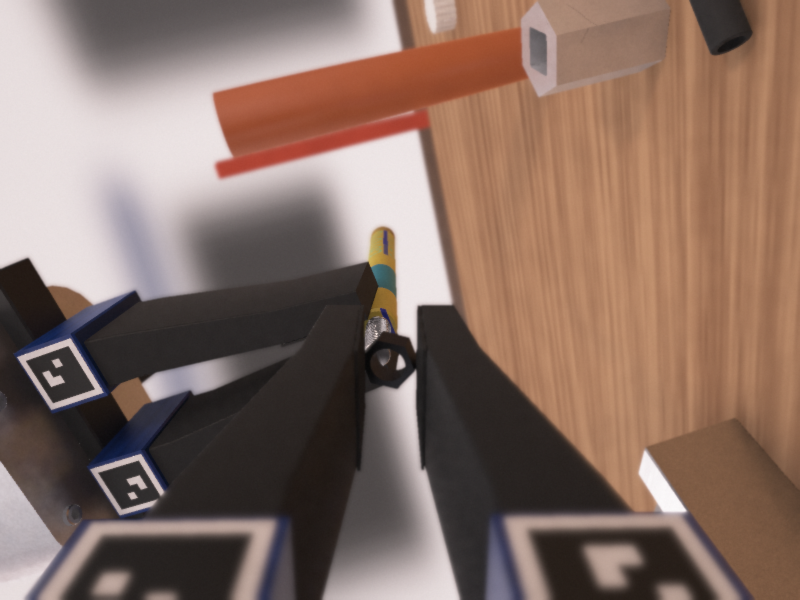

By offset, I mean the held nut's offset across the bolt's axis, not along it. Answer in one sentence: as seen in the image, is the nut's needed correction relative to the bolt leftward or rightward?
Its needed correction is leftward.
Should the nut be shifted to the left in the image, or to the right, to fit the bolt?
It should be shifted to the left.
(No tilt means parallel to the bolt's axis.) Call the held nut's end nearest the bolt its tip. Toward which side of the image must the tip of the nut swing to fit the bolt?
Left
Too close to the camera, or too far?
Too close.
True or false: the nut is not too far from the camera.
True
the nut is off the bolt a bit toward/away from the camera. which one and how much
toward, 1.7 mm
